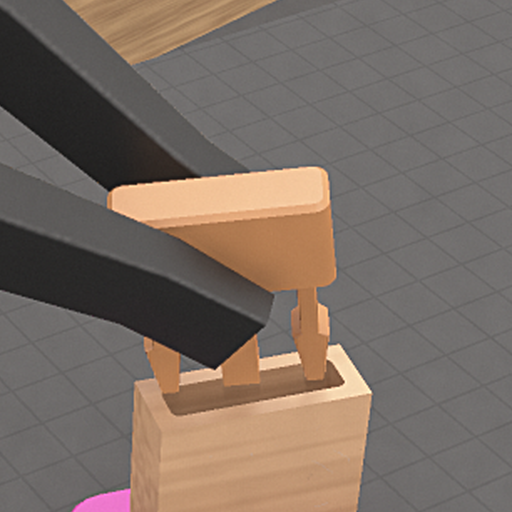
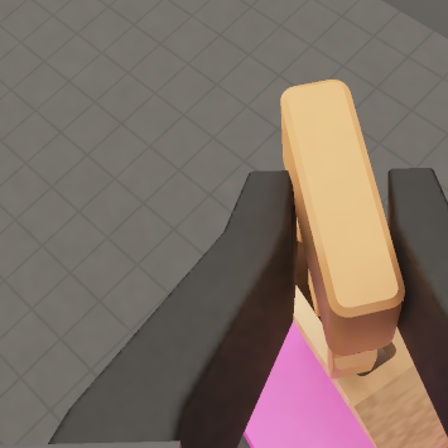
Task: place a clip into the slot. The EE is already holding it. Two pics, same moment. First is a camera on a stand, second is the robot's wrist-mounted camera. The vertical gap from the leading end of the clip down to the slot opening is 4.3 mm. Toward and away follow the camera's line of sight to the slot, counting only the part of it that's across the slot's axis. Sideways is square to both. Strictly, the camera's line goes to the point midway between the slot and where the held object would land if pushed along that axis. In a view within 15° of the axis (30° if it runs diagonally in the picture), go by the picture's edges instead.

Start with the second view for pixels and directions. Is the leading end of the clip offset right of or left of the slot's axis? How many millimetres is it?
0.2 mm right

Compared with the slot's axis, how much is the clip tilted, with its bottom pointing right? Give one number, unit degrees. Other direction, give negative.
-10

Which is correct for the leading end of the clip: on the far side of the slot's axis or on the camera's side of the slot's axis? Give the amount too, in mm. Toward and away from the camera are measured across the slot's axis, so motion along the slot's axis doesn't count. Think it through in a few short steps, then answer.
The second view: bottom at (332, 296), slot at (331, 296)
The first view: bottom at (241, 370), slot at (252, 387)
Let g be the gap along the axis, d the offset away from the second view's camera, and s the offset to the right in the second view
s ≈ 0.2 mm
In the second view it looks -0.1 mm out along the axis: 0.47 g + 0.88 d = -0.1
In the first view it looks 2.8 mm out along the axis: 0.79 g + 0.18 d - 0.59 s = 2.8
Solving: g = 4.2 mm, d = -2.4 mm
So: 2.4 mm to the camera's side

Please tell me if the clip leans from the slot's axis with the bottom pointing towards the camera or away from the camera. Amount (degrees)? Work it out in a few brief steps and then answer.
Bottom at (332, 296)
30 mm back along its center line: (337, 229)
If it were straight, that would be at (290, 212)
The difference has a component of 33.0 px towards the camera
At about 5.58 px/mm, that's 33.0 / 5.58 = 5.9 mm
Its back end leans asin(5.9 / 30) = 11° that way, so its bottom points away from the camera
So: 11 degrees away

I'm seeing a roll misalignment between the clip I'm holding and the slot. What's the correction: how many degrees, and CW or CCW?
19° CCW

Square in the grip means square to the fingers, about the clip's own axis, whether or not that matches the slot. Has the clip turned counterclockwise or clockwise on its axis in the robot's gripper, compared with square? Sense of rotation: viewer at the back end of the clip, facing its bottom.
Counterclockwise
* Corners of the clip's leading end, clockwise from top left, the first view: (160, 362), (322, 347), (324, 379), (161, 393)
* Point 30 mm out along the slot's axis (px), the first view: (264, 249)
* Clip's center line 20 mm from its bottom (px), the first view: (230, 295)
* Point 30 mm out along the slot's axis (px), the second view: (290, 214)
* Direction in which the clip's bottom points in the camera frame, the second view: [-0.05, 0.47, 0.88]
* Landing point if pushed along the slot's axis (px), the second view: (337, 306)
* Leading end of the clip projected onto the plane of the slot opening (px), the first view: (240, 389)

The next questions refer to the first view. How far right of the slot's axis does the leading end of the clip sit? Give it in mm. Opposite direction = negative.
-2.2

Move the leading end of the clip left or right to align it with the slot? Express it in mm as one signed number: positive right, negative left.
+2.2
